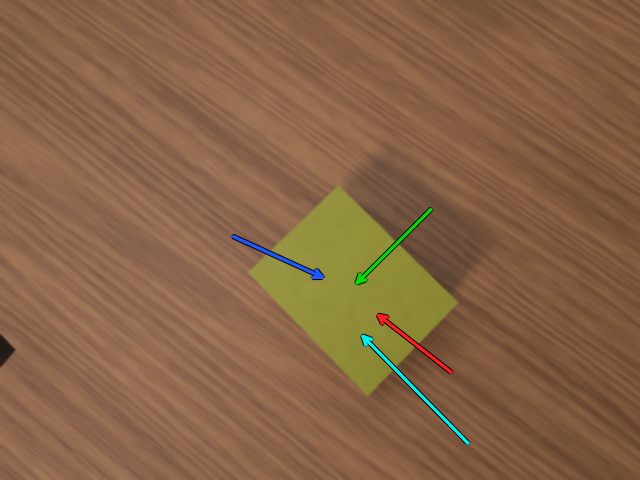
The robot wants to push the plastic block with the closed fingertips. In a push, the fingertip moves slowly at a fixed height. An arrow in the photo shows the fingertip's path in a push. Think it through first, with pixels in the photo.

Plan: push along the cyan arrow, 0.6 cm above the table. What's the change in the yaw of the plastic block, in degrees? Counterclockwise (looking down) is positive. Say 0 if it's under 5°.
Center of mass: (350, 290)
Path: (467, 443) to (363, 336)
Looking along the push, its line passes 0.7 cm left of the center of mass.
Pushing on the left turns it clockwise.
Answer: -7
